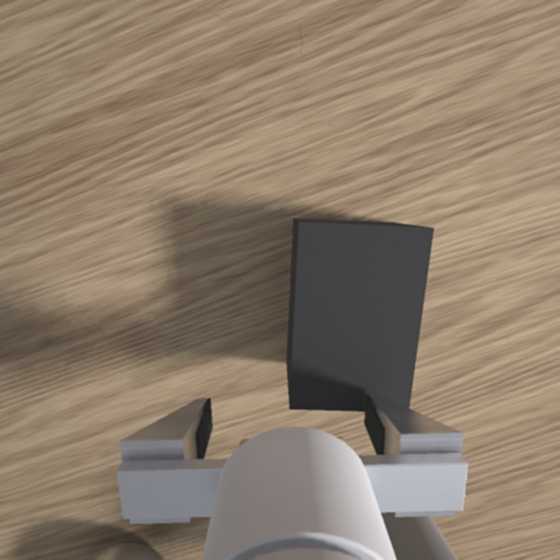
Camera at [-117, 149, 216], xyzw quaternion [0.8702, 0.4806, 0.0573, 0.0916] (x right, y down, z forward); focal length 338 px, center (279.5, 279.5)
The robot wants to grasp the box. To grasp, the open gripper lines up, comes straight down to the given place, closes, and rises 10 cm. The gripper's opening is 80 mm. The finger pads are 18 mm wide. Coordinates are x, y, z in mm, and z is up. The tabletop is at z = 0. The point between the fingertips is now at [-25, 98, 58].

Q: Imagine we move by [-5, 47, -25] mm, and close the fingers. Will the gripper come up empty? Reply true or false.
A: false

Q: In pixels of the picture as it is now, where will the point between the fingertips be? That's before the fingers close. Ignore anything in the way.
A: [350, 340]

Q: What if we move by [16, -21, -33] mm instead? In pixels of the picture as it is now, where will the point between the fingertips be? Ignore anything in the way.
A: [272, 415]

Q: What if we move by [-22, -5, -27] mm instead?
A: [259, 359]
